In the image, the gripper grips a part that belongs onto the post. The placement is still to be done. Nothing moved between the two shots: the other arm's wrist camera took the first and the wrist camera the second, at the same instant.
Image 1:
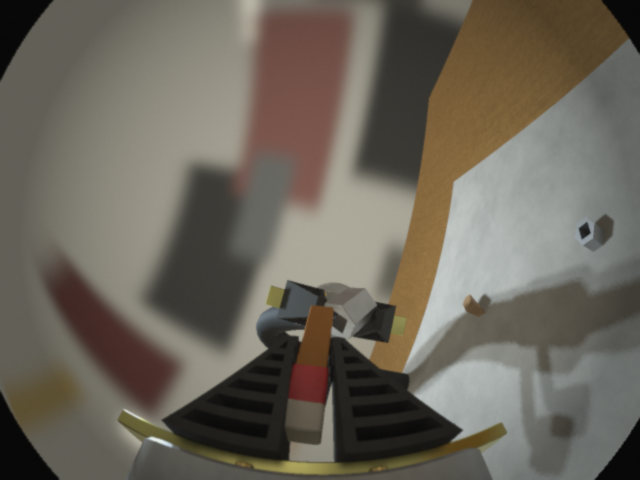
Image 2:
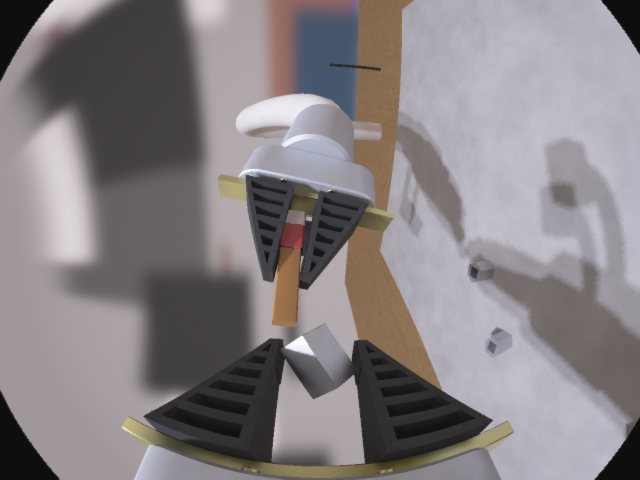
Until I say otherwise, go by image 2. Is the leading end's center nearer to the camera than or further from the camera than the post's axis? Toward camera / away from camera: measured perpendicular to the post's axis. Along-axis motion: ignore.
Nearer
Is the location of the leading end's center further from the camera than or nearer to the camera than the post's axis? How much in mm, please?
10 mm nearer
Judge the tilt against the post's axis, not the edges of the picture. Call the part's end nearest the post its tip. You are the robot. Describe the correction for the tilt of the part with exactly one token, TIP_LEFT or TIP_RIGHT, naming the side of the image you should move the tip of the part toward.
TIP_RIGHT
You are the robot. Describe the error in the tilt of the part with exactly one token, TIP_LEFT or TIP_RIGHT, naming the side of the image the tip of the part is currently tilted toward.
TIP_LEFT
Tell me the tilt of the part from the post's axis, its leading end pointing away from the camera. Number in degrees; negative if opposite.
-3.4
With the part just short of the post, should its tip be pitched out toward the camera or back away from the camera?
Back away from the camera
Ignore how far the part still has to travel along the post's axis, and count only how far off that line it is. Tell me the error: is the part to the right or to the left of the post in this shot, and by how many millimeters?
To the right, 10 millimeters
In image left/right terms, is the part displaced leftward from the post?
No
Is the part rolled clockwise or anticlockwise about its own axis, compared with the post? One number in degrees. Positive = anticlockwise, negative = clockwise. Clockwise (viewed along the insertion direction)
+10.4
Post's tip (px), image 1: [321, 315]
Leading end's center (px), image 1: [336, 321]
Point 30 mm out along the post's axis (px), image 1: [326, 288]
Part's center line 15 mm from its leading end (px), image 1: [350, 310]
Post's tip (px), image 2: [284, 323]
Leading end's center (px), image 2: [302, 337]
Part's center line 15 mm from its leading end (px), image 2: [320, 363]
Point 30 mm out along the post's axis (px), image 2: [281, 380]
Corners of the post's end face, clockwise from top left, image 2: [271, 319], [297, 322], [295, 327], [272, 324]
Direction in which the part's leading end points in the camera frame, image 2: [-0.55, -0.75, 0.37]
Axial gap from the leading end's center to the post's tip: 9 mm
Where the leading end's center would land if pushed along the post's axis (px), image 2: [303, 320]
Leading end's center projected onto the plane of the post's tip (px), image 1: [336, 330]
